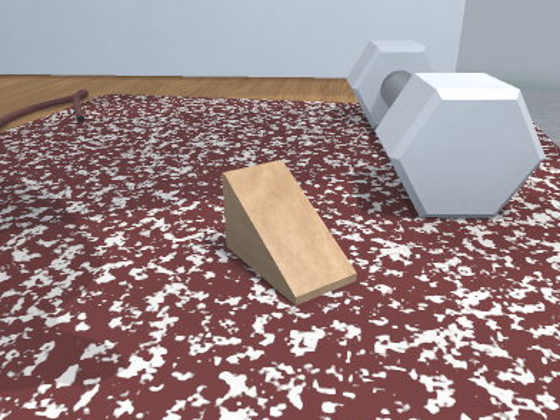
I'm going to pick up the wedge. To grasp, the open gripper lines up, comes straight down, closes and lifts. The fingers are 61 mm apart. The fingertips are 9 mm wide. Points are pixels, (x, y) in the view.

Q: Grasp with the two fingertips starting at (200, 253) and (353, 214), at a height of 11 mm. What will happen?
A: It's held firmly, and lifts cleanly.
